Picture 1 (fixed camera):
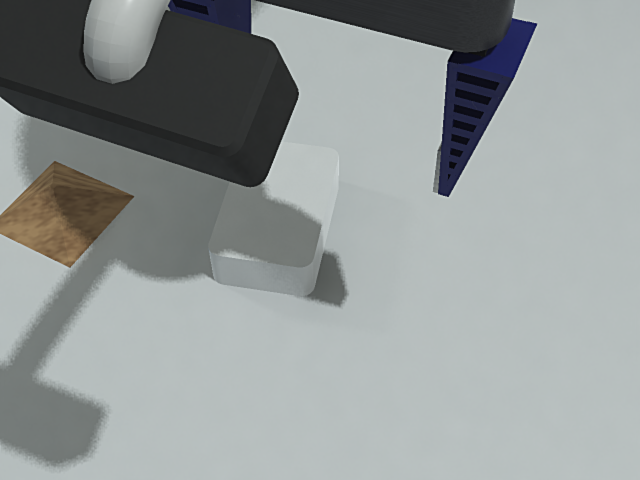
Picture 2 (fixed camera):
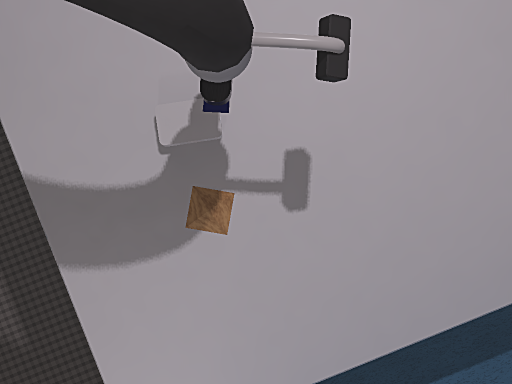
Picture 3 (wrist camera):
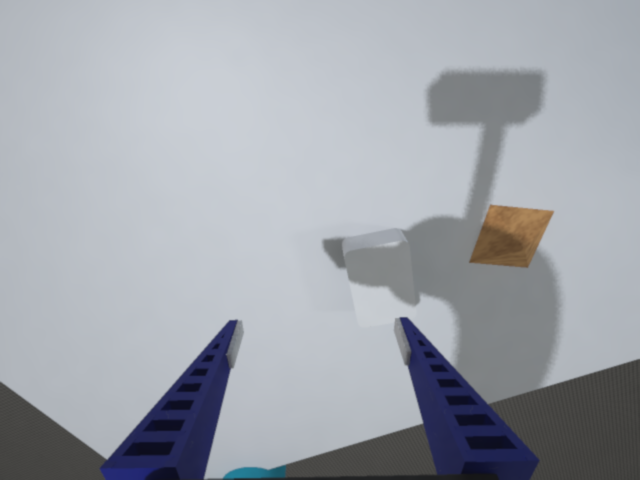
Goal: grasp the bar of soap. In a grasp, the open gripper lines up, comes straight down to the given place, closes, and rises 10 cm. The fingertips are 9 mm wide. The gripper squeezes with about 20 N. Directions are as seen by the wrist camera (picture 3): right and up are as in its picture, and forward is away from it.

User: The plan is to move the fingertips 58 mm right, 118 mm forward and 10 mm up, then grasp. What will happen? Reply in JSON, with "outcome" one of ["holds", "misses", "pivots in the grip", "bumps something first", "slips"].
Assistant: {"outcome": "holds"}

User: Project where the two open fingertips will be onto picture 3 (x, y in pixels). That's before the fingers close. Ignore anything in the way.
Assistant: [340, 278] and [427, 277]

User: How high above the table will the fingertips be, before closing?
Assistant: 12 mm
